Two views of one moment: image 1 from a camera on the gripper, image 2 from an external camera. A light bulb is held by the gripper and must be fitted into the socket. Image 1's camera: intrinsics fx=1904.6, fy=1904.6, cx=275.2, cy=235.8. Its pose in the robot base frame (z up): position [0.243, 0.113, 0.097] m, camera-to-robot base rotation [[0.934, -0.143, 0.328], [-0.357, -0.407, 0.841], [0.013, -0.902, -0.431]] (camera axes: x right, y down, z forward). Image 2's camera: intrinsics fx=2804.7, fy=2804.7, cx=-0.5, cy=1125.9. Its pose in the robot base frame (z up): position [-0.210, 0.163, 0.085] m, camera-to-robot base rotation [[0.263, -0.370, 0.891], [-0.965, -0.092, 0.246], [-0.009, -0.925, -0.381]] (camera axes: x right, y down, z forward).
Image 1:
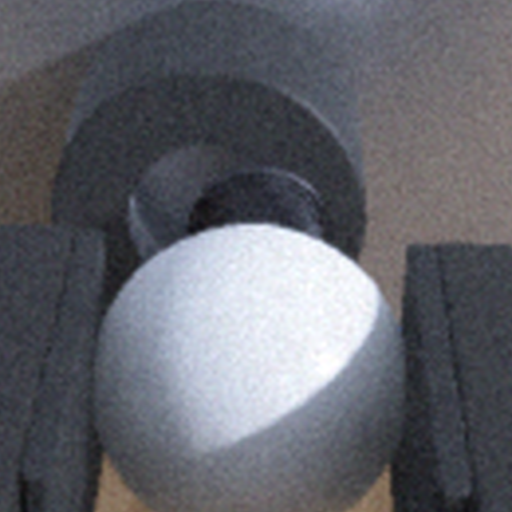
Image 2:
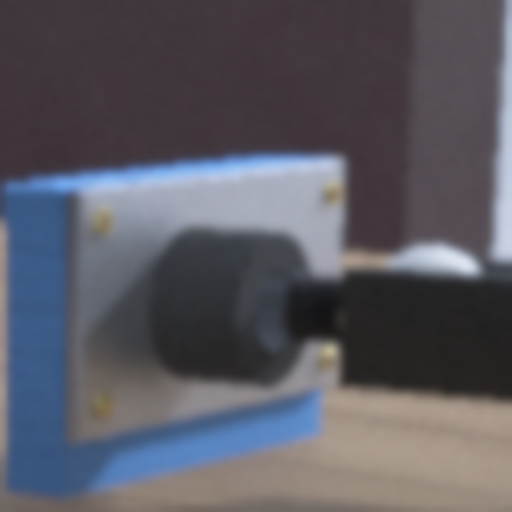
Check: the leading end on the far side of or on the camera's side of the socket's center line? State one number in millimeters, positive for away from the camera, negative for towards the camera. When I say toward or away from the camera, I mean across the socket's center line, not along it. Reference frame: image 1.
-0.4
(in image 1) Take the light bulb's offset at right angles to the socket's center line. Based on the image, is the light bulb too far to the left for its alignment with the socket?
No
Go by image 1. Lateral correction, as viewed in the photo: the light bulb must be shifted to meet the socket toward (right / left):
Left
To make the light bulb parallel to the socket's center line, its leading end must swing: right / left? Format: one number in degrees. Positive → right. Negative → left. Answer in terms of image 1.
0
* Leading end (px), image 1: [258, 226]
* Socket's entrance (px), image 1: [208, 219]
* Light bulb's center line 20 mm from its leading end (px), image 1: [252, 344]
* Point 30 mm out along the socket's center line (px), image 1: [191, 401]
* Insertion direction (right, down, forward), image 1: [0.01, -0.43, 0.90]
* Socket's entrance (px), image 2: [276, 309]
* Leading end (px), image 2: [297, 307]
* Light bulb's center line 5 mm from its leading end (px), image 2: [321, 309]
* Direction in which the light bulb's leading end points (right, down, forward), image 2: [-0.80, -0.23, 0.56]
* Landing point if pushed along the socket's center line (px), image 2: [288, 306]
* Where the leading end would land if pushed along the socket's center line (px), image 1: [259, 218]
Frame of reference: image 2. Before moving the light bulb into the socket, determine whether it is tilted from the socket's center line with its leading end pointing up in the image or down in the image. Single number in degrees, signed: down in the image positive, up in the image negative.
0
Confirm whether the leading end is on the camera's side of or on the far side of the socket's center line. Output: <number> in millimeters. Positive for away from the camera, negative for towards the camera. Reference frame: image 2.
4.2
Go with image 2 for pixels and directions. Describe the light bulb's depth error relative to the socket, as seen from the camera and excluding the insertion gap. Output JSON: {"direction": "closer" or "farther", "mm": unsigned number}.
{"direction": "farther", "mm": 4.2}
